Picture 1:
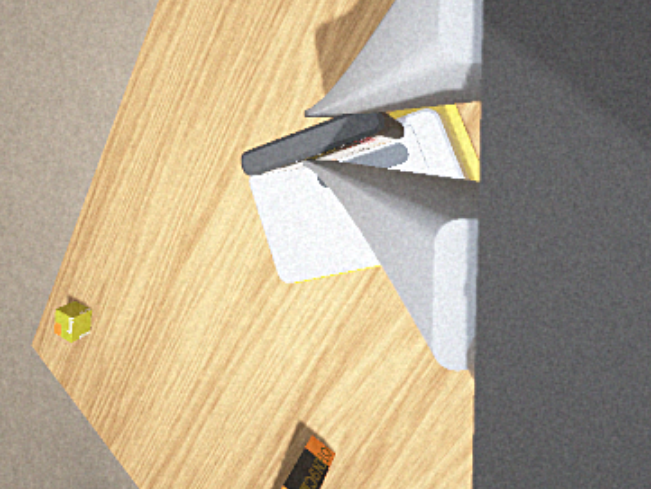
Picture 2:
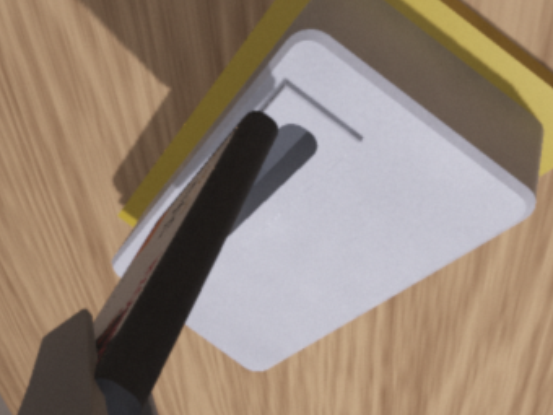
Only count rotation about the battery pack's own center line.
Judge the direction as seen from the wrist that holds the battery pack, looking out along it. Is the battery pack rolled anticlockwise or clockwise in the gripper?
Anticlockwise

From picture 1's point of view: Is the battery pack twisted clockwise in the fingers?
No

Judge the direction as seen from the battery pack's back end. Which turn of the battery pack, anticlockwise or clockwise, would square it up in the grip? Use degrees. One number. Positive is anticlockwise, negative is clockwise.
-21

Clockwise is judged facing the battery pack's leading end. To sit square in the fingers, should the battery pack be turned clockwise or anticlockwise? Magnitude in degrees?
21° anticlockwise
